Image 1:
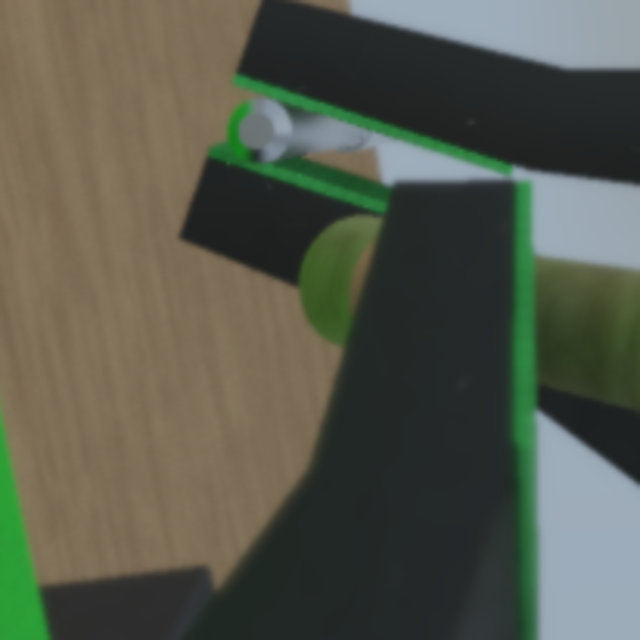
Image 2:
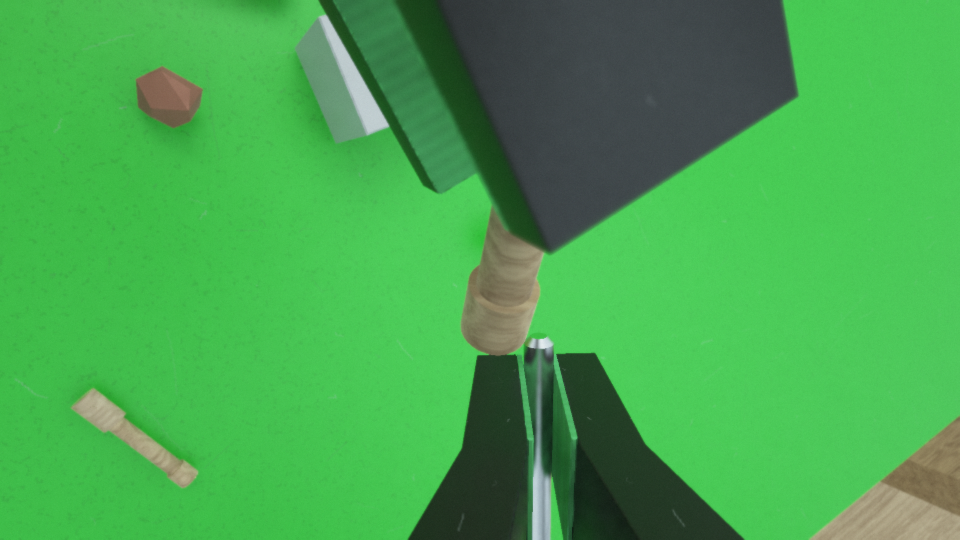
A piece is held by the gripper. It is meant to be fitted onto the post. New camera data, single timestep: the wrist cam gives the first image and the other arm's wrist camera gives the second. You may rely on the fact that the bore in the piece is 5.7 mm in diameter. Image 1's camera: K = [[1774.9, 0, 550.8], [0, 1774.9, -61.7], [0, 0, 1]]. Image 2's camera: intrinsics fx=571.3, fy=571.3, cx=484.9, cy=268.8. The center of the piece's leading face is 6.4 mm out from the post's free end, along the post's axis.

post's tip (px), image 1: [256, 131]
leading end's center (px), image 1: [358, 282]
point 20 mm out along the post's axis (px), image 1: [210, 134]
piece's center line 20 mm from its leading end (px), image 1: [483, 307]
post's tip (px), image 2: [538, 335]
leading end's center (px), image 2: [493, 329]
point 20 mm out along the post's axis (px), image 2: [539, 221]
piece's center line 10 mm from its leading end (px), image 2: [505, 282]
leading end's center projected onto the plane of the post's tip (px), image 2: [494, 368]
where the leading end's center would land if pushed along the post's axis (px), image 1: [366, 274]

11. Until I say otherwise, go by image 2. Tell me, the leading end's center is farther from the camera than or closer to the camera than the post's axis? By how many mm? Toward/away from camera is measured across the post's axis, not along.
12.5 mm closer

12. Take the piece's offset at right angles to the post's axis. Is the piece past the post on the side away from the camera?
No

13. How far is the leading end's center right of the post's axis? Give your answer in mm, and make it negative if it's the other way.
-7.2

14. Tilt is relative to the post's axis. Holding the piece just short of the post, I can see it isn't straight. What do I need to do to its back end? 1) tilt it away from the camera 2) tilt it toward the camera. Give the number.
1

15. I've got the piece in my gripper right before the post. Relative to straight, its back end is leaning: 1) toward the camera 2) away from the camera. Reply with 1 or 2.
1

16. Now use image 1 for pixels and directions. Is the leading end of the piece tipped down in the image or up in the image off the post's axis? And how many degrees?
0 deg
